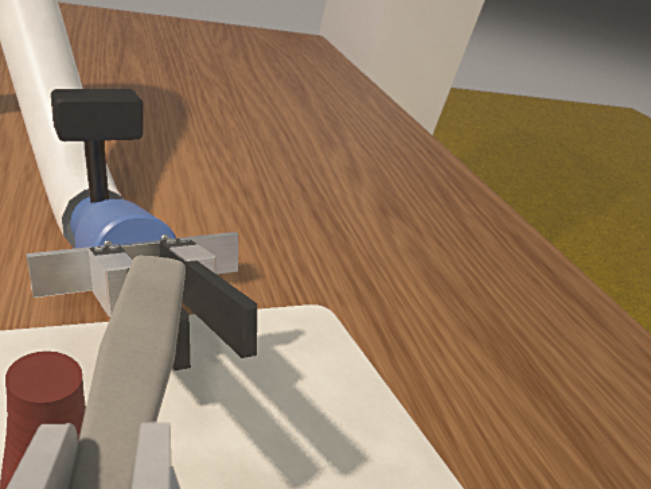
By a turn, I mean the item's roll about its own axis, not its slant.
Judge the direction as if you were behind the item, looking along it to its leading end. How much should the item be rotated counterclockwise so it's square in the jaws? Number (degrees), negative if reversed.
+7
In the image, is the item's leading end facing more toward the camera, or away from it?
Away
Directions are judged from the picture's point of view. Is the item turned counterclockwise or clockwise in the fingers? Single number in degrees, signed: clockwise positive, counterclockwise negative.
+7
